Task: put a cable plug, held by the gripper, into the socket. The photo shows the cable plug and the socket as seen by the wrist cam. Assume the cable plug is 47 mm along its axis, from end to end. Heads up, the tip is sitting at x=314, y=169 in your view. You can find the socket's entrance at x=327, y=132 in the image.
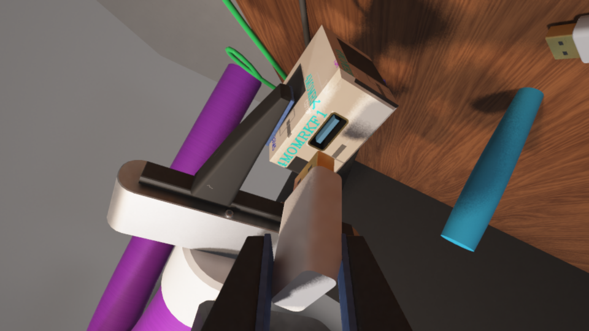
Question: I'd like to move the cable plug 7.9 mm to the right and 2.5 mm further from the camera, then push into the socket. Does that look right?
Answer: Not yet. Swing the cable plug's rear end 9° to the right and 3° further from the camera, pivoting on its tip. Turn it 4° clockwise, as seen from its rear end. Then make that move, and push it straight in.

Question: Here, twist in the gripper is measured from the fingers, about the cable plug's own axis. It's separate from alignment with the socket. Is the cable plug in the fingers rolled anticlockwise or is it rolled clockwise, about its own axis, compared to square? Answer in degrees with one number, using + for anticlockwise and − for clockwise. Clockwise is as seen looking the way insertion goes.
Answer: -30

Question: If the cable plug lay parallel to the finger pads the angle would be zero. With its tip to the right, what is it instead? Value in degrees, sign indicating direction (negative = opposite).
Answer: +5

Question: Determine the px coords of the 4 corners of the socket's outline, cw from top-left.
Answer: x=333, y=113, x=347, y=121, x=322, y=150, x=308, y=143

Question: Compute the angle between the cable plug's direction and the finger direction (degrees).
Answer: 6°

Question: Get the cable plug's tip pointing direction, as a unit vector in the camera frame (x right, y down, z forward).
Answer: [0.11, -0.63, 0.77]

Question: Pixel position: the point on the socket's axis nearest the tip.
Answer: x=337, y=169

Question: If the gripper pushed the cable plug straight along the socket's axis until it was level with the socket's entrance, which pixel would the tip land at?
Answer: x=307, y=131

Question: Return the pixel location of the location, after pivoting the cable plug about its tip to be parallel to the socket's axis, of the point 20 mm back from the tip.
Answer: x=321, y=212
